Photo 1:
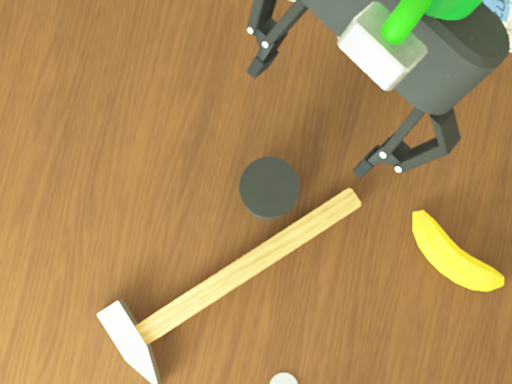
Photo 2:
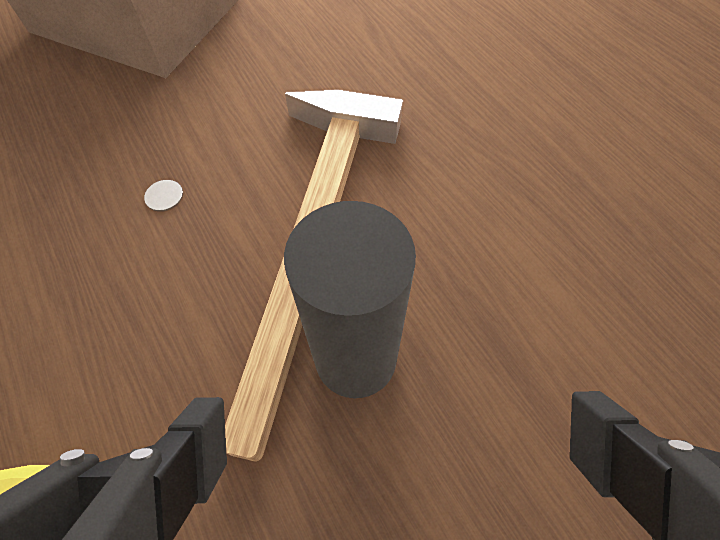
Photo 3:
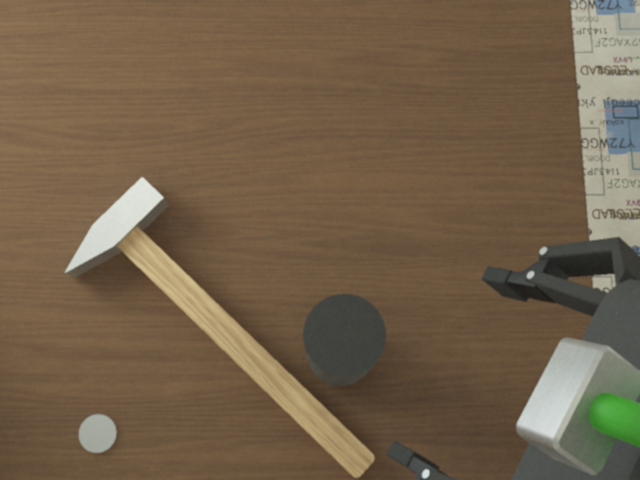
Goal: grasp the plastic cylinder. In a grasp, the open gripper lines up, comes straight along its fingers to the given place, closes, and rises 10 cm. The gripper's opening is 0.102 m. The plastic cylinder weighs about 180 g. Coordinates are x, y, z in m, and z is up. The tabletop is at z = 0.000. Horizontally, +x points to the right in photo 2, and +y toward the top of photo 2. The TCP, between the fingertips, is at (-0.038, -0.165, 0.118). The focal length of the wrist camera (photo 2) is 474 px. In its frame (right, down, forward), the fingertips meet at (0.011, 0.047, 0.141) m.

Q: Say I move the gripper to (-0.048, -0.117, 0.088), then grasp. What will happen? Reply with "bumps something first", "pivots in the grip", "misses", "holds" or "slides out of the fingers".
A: holds

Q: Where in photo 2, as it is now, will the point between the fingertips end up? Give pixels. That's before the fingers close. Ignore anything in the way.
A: (362, 319)
